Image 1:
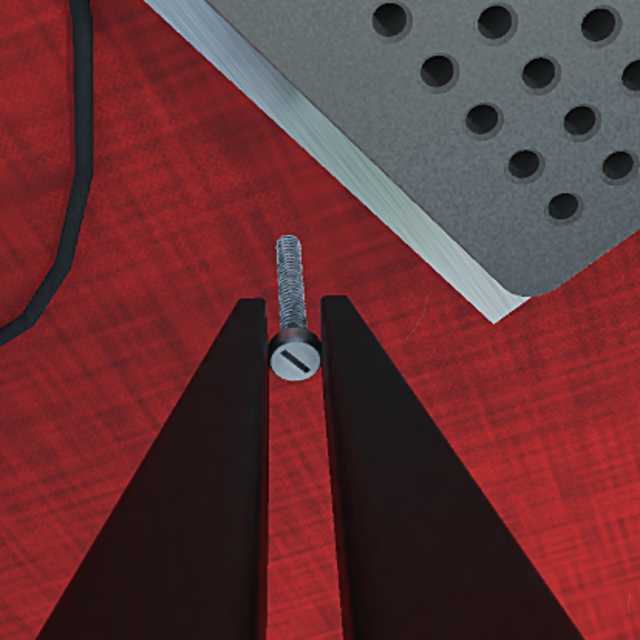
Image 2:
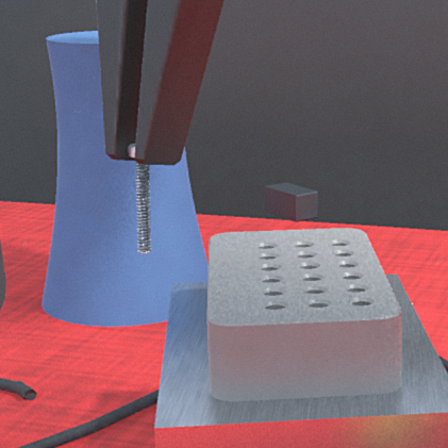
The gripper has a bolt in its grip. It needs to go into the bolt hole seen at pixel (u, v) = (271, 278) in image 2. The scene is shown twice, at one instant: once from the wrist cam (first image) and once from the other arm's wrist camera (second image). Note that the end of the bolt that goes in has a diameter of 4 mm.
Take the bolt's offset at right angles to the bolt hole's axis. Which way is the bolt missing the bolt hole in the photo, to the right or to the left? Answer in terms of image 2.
It's missing it to the left.
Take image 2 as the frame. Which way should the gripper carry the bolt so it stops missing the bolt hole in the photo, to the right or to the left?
It should carry it to the right.
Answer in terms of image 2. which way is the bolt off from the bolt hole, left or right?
left
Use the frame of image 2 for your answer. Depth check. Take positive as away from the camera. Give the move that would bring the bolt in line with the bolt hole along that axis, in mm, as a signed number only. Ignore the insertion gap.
-9.2
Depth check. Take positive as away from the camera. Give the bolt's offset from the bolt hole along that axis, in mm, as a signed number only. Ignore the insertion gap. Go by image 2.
+9.2
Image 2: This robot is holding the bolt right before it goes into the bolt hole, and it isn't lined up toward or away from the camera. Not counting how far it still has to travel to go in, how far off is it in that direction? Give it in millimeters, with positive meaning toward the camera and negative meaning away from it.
-9.2 mm
